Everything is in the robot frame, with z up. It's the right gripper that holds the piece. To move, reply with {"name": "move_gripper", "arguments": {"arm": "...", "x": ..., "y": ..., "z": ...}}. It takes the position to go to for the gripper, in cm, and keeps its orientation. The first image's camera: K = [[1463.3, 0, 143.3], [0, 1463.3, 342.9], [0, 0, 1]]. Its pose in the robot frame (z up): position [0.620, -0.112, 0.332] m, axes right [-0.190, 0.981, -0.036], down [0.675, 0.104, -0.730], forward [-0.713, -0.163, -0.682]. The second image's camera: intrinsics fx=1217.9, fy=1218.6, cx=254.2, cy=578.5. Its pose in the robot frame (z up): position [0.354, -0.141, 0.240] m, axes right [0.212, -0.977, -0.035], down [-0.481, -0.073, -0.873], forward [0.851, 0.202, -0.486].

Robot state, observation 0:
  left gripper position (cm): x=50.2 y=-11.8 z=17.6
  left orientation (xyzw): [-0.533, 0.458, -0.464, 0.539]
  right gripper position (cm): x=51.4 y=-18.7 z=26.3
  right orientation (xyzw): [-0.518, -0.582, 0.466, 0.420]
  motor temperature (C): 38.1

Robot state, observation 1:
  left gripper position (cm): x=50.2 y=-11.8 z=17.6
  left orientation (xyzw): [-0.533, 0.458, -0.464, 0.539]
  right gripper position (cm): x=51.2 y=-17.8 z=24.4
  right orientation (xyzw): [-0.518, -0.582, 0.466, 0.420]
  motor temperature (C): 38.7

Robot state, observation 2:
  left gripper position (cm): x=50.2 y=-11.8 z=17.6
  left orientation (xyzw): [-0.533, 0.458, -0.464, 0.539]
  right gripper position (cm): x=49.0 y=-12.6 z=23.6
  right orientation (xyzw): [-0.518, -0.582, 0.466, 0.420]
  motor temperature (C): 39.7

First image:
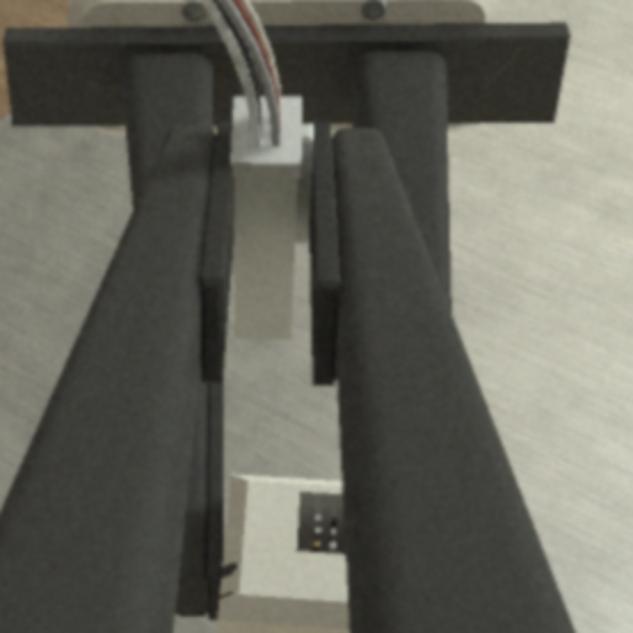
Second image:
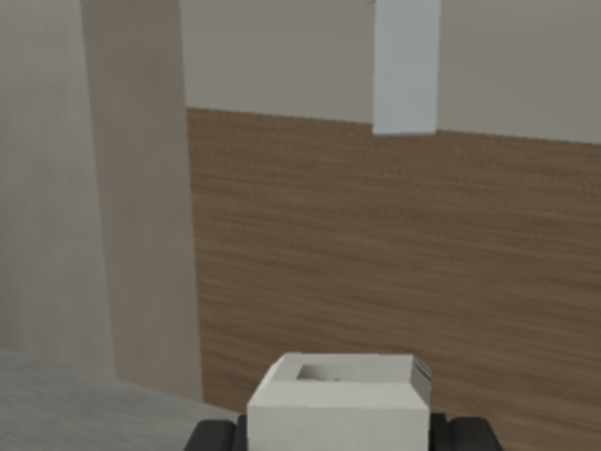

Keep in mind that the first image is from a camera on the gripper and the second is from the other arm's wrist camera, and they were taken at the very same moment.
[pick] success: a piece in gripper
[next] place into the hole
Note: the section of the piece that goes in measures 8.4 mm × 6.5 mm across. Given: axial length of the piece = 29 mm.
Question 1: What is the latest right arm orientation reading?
[-0.518, -0.582, 0.466, 0.420]
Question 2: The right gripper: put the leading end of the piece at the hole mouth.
{"name": "move_gripper", "arguments": {"arm": "right", "x": 49.6, "y": -11.7, "z": 20.7}}
